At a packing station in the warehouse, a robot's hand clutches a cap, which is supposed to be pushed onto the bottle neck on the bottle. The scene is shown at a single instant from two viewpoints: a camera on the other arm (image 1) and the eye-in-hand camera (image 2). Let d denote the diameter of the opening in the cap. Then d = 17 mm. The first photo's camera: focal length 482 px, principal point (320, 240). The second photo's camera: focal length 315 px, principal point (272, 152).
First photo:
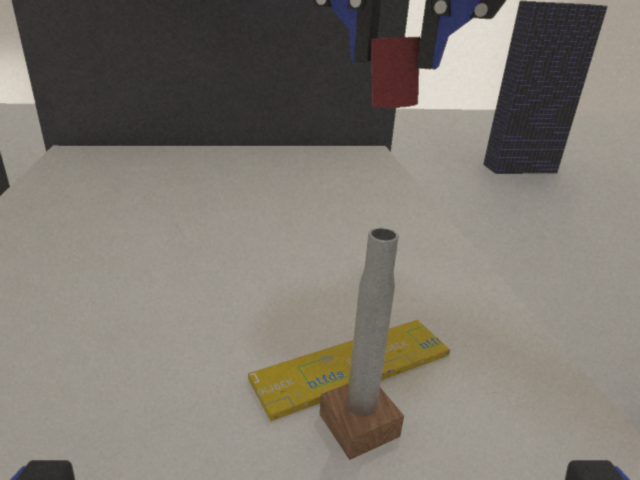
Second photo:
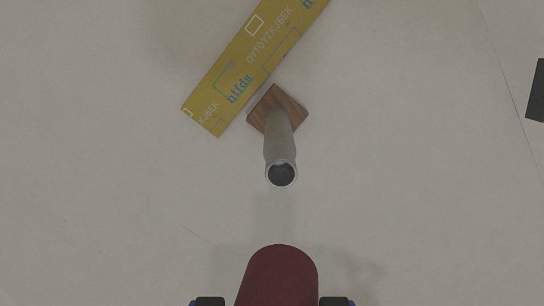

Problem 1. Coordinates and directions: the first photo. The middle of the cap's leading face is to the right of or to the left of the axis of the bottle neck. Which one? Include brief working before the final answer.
Leading end at (395, 104), bottle neck at (383, 234)
Gap along the axis ≈ 65.4 mm
Pushed straight on, it lands at (378, 235)
Its miss has a component of 4.4 px left
Scale that way ≈ 1.99 px/mm
Offset = 4.4 / 1.99 = 2.2 mm
So: left

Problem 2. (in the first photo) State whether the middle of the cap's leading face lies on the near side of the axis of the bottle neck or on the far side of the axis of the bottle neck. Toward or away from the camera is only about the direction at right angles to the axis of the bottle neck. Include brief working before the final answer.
The first photo: leading end at (395, 104), bottle neck at (383, 234)
The second photo: leading end at (281, 275), bottle neck at (281, 174)
Let g be the gap along the axis, d the offset away from the first photo's camera, and s the offset to the right in the first photo
s ≈ -2.2 mm
In the first photo it looks 57.1 mm out along the axis: 0.89 g + 0.46 d = 57.1
In the second photo it looks 28.1 mm out along the axis: 0.39 g - 0.91 d - 0.13 s = 28.1
Solving: g = 65.5 mm, d = -2.5 mm
So: near side

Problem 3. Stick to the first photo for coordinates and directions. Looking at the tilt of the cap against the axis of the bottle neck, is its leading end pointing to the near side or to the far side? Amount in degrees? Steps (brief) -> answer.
If it were straight, the cap would be seen about 78° from end-on
It's seen about 82° from end-on
Its tail end leans 82 - 78 = 4° to the far side, so its leading end points to the near side
So: 4° to the near side

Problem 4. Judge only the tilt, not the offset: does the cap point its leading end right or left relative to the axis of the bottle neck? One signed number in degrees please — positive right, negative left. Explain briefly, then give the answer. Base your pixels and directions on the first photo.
Leading end at (395, 104)
20 mm back along its center line: (395, 56)
If it were straight, that would be at (401, 56)
The difference has a component of 5.6 px left
At about 2.39 px/mm, that's 5.6 / 2.39 = 2.3 mm
Its tail end leans asin(2.3 / 20) = 7° that way, so its leading end points right
So: 7
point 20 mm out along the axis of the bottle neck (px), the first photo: (388, 198)
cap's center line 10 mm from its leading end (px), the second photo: (277, 300)
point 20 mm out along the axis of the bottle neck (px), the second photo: (282, 193)
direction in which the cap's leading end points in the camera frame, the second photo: [0.13, -0.27, 0.95]
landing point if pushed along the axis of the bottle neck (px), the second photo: (277, 179)

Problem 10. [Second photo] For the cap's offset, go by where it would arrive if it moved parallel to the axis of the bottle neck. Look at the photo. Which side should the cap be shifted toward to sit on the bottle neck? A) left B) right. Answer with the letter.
B

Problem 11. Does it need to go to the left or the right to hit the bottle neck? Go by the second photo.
right
